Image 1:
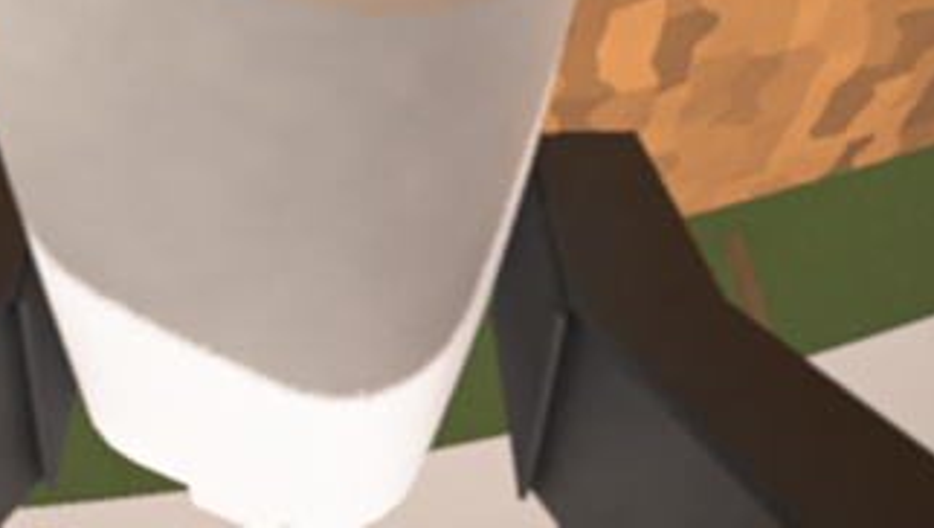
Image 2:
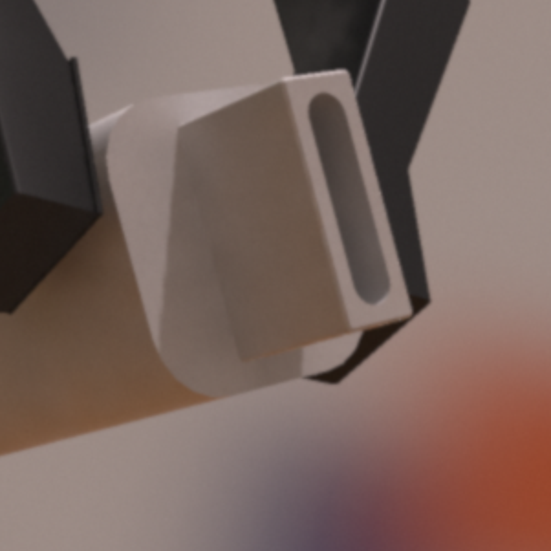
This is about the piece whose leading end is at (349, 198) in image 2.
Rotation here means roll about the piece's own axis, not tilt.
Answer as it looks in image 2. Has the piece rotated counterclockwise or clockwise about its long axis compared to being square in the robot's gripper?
counterclockwise

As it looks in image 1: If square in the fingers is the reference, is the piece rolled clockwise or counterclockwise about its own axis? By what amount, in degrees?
clockwise, 22°

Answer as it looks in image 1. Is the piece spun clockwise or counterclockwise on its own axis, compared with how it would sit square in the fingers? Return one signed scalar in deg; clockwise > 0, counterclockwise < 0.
22
